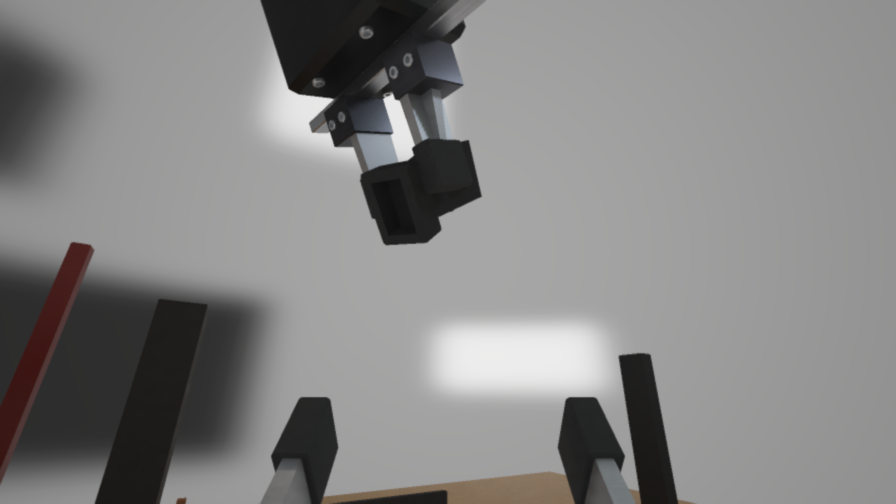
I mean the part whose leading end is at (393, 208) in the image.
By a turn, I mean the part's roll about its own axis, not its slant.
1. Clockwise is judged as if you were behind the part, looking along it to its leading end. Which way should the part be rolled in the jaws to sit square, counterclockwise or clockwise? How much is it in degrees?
clockwise, 15°
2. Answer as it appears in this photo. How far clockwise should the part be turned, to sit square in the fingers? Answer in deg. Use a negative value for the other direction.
-15
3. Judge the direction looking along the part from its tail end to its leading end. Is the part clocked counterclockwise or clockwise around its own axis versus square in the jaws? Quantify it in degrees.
counterclockwise, 15°
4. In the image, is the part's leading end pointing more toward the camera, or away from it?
toward
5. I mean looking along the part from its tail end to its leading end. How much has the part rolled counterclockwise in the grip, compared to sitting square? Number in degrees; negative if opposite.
15
